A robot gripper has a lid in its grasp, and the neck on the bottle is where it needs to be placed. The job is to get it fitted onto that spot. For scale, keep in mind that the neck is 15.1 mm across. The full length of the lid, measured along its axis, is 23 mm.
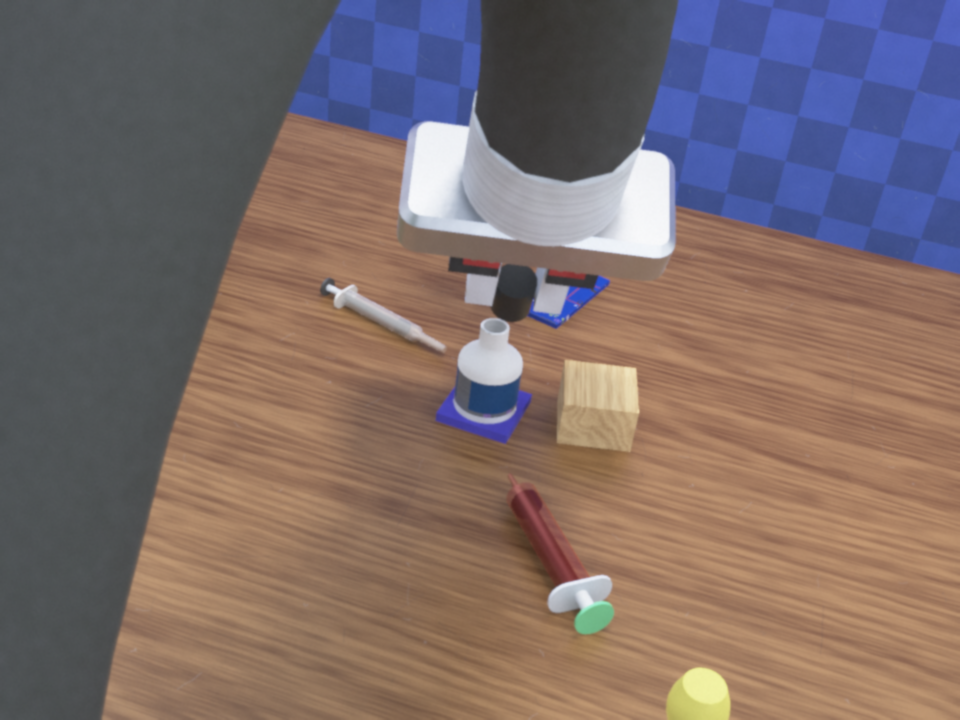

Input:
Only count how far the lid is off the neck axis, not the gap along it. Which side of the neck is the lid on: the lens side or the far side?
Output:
the lens side
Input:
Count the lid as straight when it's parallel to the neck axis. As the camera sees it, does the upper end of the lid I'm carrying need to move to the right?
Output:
No
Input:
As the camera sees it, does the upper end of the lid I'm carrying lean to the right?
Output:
Yes
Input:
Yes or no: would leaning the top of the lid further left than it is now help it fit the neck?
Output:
yes
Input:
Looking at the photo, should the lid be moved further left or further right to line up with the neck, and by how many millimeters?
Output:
Further left, 6.2 mm
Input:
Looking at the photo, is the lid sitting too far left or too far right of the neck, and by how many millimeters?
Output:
Too far right, 6.2 mm
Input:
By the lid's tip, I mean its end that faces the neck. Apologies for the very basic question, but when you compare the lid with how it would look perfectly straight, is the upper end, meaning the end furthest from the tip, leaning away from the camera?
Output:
No
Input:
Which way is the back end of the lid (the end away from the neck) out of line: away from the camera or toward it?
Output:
Toward it
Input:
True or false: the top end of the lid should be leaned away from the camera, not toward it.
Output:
True
